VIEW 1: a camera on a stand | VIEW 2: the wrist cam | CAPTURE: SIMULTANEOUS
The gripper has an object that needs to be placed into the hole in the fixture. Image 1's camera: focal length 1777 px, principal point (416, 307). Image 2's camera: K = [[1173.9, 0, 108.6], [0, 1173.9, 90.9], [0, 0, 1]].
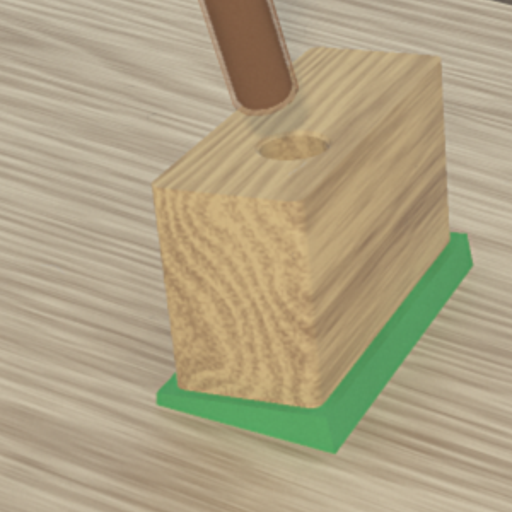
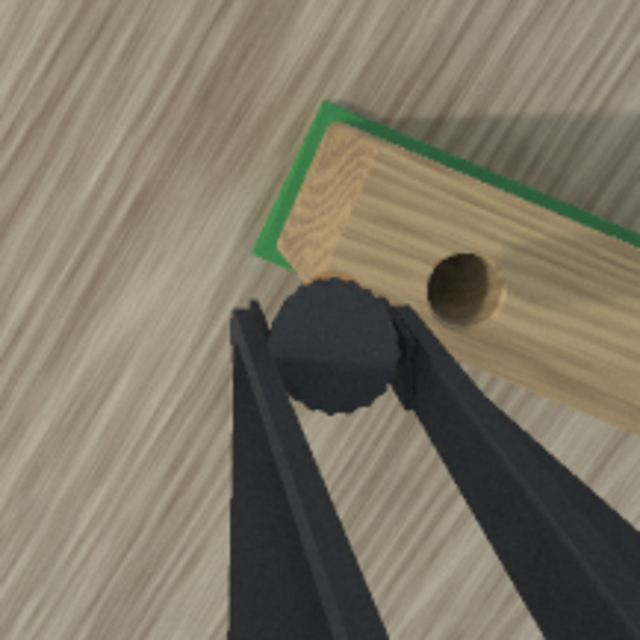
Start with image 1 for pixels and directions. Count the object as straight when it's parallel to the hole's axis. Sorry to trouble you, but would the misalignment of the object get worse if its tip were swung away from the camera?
Yes

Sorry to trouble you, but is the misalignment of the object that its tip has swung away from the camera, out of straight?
Yes

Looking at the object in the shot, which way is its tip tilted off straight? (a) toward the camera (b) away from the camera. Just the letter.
b

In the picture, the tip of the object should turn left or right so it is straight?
left

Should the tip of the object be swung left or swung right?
It should be swung left.

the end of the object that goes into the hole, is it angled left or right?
right

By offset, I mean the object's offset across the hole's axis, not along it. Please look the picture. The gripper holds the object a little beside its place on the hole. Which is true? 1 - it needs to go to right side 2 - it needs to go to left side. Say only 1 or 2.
1

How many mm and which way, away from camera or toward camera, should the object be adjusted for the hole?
31.3 mm away from the camera.

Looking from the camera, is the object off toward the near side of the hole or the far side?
Near side

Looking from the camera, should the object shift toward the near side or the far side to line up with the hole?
Far side
